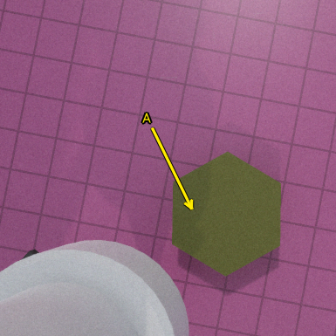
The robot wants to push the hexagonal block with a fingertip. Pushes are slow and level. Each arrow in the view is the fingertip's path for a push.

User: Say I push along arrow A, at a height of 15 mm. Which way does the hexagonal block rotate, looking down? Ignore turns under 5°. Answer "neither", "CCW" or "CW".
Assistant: CCW
